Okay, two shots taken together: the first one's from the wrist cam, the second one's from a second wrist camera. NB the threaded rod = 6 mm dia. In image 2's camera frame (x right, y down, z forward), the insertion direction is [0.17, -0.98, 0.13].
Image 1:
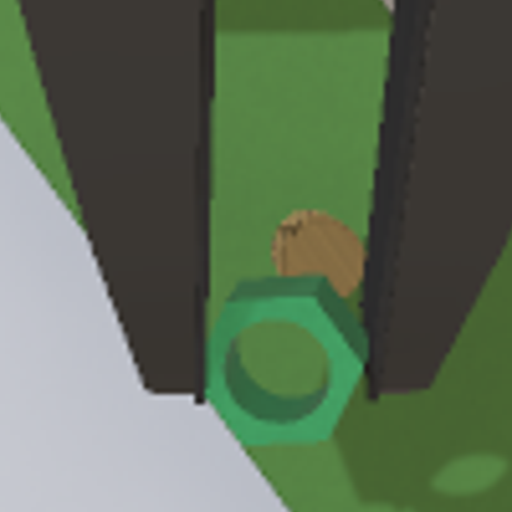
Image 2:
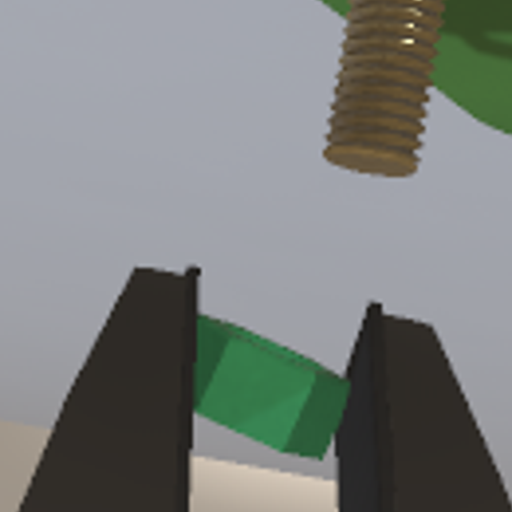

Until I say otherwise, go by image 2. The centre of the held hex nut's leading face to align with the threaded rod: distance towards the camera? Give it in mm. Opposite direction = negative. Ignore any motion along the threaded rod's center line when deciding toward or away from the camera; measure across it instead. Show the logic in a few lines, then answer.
Leading end at [274, 347], threaded rod at [369, 165]
Gap along the axis ≈ 11.3 mm
Pushed straight on, it lands at [306, 167]
Its miss has a component of 13.0 px further from the camera
Scale that way ≈ 3.21 px/mm
Offset = 13.0 / 3.21 = 4.0 mm
=> 4.0
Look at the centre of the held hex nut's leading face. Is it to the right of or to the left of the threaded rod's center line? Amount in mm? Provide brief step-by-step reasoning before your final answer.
Leading end at [274, 347], threaded rod at [369, 165]
Gap along the axis ≈ 11.3 mm
Pushed straight on, it lands at [306, 167]
Its miss has a component of 62.1 px to the left
Scale that way ≈ 16.47 px/mm
Offset = 62.1 / 16.47 = 3.8 mm
=> 3.8 mm left
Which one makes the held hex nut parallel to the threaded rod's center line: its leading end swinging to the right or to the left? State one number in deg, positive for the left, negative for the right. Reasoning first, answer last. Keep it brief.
Leading end at [274, 347]
10 mm back along its center line: [206, 495]
If it were straight, that would be at [245, 509]
The difference has a component of 41.5 px to the left
At about 16.41 px/mm, that's 41.5 / 16.41 = 2.5 mm
Its rear end leans asin(2.5 / 10) = 14° that way, so its leading end points to the right
=> 14
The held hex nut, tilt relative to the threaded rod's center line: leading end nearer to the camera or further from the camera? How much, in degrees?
10° nearer
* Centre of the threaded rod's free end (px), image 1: [324, 262]
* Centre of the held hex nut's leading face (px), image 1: [290, 346]
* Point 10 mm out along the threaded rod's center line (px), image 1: [336, 273]
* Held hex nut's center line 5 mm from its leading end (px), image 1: [277, 371]
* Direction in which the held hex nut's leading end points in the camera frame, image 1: [0.22, -0.46, 0.86]
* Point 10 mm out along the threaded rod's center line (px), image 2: [341, 329]
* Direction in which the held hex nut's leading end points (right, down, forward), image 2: [0.41, -0.91, -0.05]
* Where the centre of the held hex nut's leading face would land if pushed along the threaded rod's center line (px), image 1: [280, 329]
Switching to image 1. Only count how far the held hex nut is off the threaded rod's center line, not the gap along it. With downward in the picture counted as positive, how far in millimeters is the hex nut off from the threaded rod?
+4.6 mm
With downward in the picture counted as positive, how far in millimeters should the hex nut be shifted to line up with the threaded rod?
-4.6 mm
